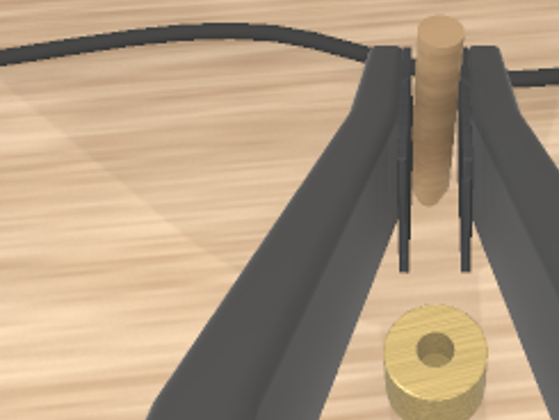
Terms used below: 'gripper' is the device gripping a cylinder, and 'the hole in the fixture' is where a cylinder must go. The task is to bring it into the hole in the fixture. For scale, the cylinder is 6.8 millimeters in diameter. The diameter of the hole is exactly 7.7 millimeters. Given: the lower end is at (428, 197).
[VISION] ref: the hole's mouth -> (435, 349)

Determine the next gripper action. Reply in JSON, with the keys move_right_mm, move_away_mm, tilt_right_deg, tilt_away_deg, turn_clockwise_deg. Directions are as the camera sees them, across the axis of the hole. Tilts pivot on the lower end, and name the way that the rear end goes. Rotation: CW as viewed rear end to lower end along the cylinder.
{"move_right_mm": 1.2, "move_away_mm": -6.3, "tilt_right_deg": -3, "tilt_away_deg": 0, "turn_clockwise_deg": 0}
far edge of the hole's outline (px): (435, 332)
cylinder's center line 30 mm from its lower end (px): (437, 78)
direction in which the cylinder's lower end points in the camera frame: [-0.05, 0.69, 0.72]
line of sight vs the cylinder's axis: 37°
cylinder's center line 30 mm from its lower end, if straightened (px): (427, 78)
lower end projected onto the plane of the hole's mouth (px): (429, 321)
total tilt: 3°
